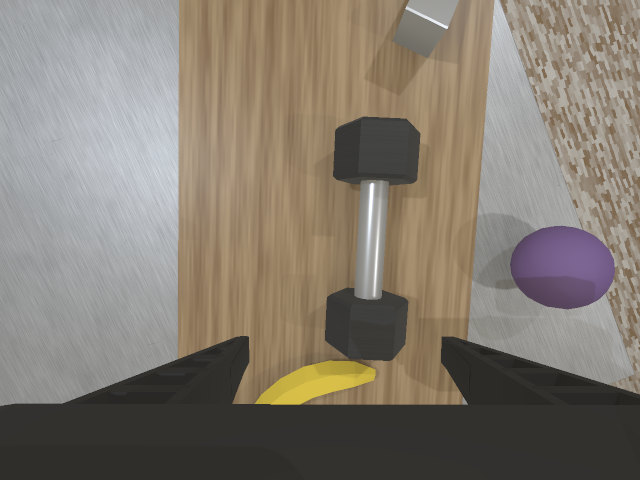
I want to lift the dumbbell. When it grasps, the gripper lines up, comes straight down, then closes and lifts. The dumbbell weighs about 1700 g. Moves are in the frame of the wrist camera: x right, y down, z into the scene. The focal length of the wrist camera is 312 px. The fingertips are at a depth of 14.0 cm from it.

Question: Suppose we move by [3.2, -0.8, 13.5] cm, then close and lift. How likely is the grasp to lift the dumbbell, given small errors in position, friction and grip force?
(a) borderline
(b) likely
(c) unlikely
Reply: a

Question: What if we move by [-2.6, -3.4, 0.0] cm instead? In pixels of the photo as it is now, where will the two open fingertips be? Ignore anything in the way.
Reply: [191, 274] and [383, 274]

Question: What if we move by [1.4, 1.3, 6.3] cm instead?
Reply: [293, 334] and [425, 335]

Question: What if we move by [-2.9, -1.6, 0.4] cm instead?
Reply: [188, 312] and [373, 312]

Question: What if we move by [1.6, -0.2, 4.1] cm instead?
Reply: [293, 321] and [441, 321]
